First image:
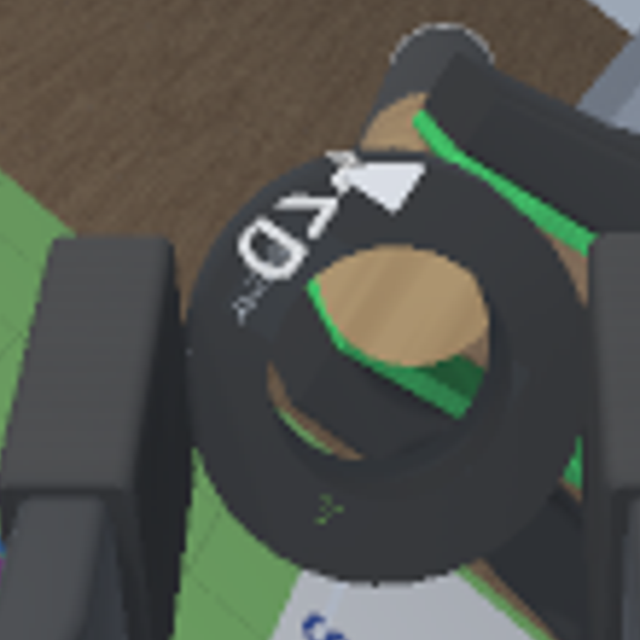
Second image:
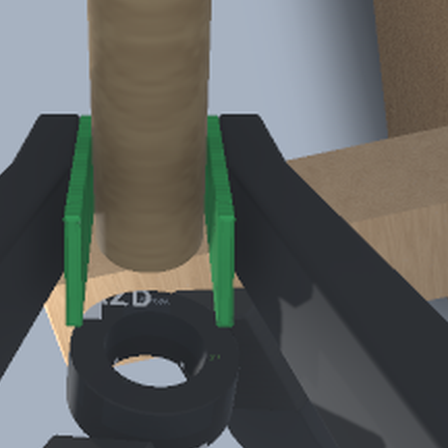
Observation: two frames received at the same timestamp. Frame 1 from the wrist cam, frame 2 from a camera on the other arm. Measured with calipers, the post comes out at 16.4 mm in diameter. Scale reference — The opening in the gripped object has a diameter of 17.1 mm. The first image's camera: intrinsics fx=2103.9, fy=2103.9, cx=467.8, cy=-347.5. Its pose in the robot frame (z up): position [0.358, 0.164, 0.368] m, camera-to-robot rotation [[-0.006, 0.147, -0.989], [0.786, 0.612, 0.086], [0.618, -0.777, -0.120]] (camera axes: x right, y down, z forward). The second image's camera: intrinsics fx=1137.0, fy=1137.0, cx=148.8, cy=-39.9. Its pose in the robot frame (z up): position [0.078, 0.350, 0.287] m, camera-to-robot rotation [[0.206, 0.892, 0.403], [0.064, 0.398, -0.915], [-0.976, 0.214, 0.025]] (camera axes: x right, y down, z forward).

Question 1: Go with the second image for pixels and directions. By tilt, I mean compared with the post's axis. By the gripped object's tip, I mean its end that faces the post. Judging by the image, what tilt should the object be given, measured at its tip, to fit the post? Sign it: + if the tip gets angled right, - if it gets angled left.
-5°

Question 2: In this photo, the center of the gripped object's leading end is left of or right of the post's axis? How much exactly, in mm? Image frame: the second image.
Right, 1.0 mm

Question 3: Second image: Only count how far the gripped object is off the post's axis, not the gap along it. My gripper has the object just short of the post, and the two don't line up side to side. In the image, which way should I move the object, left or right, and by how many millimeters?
Left, 1.0 mm

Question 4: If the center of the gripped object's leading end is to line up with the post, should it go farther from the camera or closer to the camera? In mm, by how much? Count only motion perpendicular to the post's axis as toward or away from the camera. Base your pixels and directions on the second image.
Closer, 1.5 mm

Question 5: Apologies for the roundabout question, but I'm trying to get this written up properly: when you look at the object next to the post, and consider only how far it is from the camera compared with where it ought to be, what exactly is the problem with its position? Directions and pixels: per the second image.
It's too far from the camera

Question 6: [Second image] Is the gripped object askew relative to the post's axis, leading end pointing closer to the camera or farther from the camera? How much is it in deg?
Farther, 8°

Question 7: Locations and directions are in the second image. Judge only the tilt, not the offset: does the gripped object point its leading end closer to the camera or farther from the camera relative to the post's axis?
Farther

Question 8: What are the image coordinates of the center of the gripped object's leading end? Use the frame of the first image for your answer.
(375, 341)

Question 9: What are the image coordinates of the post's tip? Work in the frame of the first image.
(411, 269)

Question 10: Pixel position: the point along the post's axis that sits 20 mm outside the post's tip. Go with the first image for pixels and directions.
(403, 317)

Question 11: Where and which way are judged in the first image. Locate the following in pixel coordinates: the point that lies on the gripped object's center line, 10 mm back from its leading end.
(391, 372)

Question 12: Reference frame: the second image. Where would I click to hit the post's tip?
(149, 231)

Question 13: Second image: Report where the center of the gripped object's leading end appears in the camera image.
(155, 347)

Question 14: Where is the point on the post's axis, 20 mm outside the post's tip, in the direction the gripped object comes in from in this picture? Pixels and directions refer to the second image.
(149, 321)

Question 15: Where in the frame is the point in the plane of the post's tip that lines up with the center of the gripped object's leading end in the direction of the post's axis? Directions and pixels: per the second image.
(155, 224)

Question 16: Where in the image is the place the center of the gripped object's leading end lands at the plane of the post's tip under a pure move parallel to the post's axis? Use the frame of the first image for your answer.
(391, 268)

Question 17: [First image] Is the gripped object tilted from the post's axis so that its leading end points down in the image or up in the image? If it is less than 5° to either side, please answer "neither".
neither
